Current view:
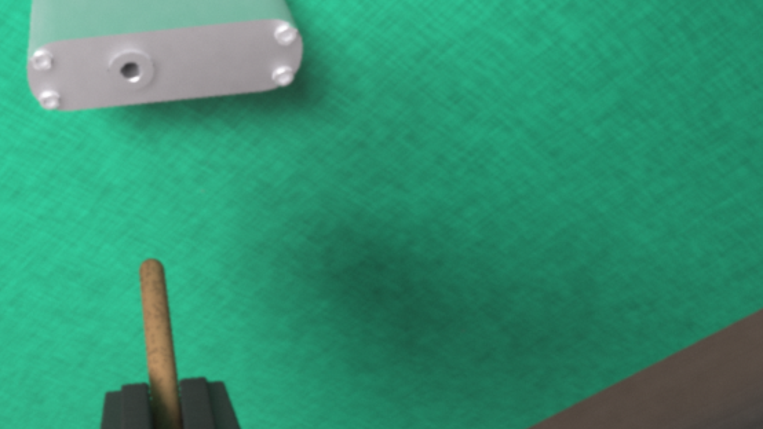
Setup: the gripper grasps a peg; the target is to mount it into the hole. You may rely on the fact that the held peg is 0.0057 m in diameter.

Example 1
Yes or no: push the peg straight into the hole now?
Yes. It's lined up and straight, so push it straight in.
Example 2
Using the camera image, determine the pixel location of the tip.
(150, 261)
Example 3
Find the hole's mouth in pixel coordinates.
(131, 71)
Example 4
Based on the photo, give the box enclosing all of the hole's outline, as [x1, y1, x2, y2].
[121, 63, 141, 79]
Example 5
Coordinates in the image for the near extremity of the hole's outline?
(130, 63)
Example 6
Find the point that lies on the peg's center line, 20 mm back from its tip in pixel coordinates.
(158, 334)
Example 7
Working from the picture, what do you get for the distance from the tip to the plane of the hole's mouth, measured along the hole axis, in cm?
7.68
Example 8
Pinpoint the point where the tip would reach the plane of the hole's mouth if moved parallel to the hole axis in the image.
(130, 71)
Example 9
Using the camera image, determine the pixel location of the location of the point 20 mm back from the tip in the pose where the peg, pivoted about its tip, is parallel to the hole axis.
(158, 334)
